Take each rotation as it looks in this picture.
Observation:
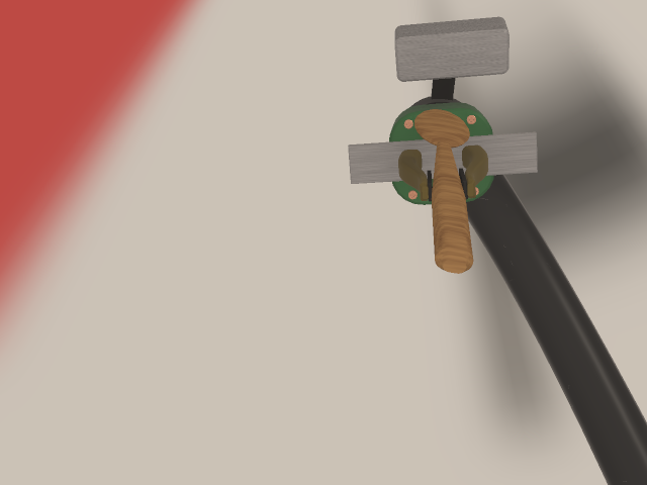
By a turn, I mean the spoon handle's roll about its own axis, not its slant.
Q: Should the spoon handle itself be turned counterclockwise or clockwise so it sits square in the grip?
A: Counterclockwise
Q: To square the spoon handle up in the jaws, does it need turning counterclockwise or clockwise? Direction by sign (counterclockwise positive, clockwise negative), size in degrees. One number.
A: 14
